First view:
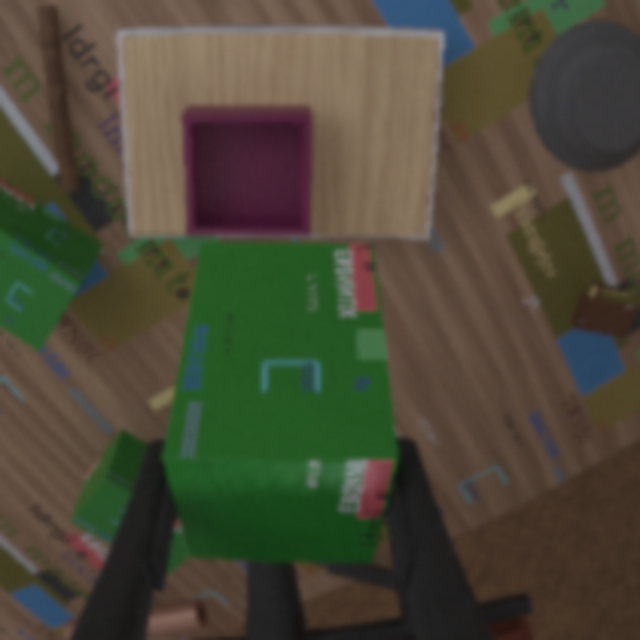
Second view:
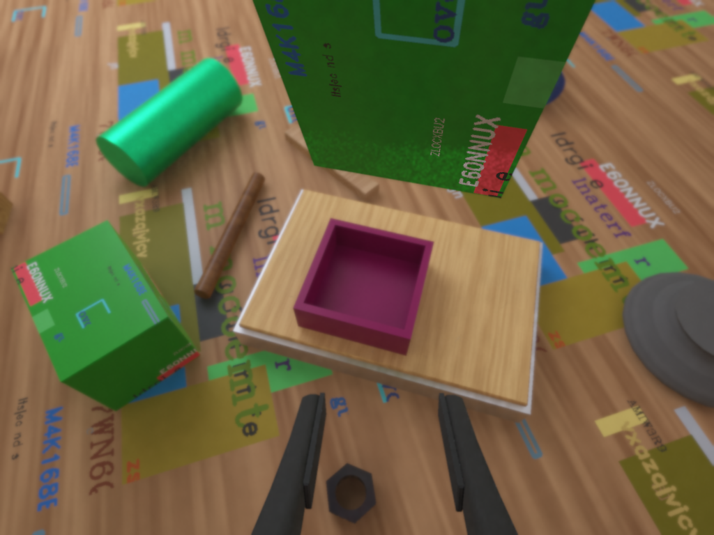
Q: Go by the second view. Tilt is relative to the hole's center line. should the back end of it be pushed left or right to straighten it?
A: right
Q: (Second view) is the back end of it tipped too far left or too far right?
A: left
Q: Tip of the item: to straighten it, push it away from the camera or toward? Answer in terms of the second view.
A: Toward
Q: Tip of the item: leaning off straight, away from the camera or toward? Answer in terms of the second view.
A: Away
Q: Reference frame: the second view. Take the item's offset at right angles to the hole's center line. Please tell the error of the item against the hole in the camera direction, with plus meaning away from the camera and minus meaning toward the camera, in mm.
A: -8.8 mm
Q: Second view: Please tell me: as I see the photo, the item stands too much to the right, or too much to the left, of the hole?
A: Too much to the right
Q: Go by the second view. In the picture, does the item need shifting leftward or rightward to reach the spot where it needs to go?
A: It needs shifting leftward.
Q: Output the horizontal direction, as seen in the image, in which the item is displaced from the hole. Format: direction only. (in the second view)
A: right
